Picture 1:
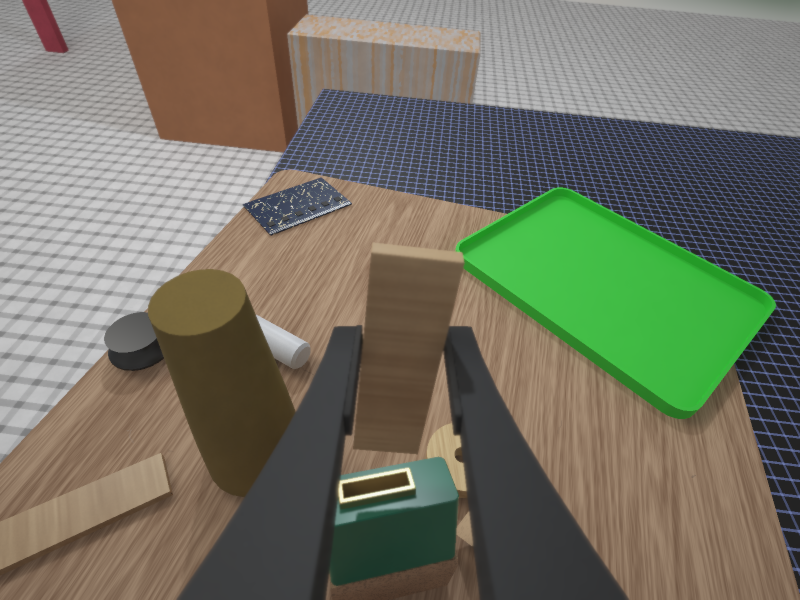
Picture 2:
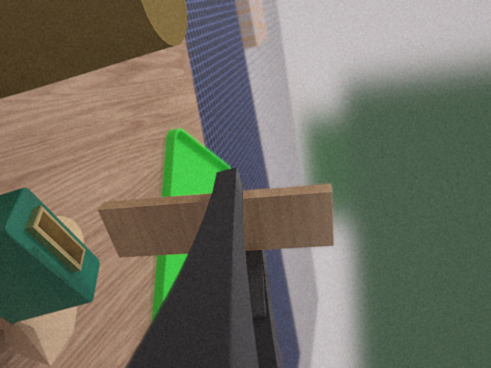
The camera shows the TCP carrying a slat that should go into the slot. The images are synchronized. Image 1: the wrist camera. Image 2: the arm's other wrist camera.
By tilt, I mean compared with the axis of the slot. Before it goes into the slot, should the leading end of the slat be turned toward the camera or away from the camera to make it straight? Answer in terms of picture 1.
toward
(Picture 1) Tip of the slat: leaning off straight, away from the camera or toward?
Away
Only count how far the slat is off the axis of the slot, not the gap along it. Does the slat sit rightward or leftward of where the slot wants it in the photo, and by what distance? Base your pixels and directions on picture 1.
Rightward, 4 mm
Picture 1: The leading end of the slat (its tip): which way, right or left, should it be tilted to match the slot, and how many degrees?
Right, 7.0°
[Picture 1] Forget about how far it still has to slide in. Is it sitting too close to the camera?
No
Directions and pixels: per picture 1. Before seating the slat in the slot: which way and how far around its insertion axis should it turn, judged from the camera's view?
counterclockwise 12.8°
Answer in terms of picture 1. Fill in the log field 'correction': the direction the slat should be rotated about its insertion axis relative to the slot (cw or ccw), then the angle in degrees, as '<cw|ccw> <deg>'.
ccw 12.8
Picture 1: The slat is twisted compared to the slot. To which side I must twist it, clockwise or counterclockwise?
Counterclockwise
